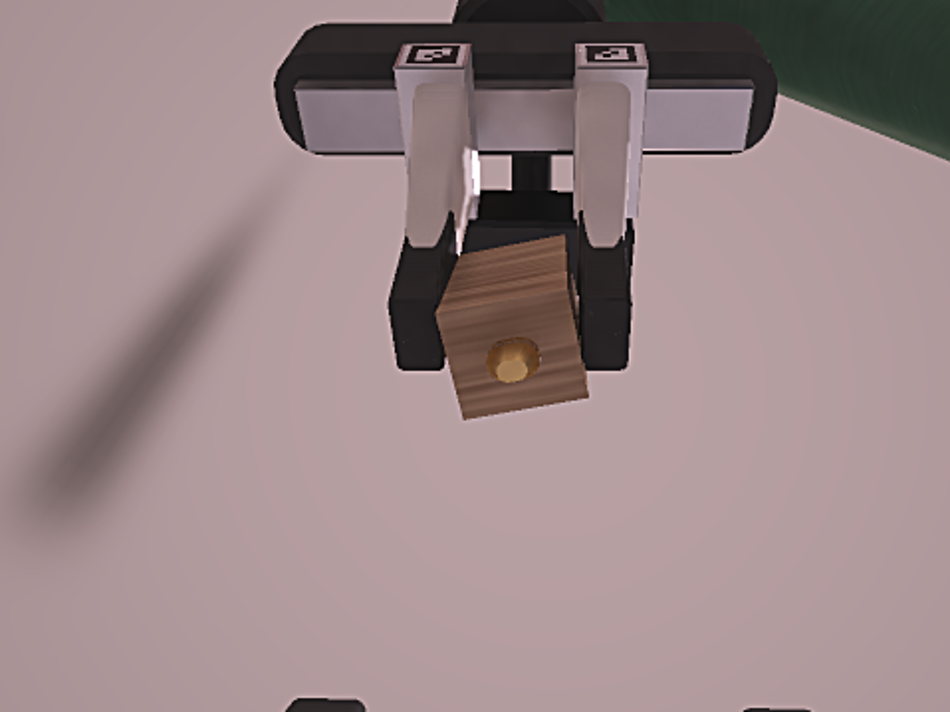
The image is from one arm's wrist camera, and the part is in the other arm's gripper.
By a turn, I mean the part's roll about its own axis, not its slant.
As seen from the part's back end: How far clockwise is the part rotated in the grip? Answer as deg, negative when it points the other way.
11

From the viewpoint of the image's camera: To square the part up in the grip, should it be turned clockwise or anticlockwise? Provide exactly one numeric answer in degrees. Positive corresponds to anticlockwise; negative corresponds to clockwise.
-11
